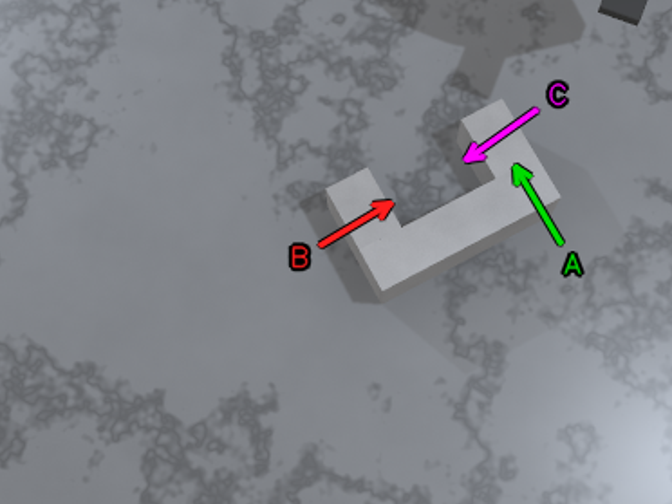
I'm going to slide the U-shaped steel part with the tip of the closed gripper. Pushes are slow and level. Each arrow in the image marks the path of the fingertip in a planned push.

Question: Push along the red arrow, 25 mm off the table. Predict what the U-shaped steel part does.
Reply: It slides, and turns clockwise by about 10° (seen from above).
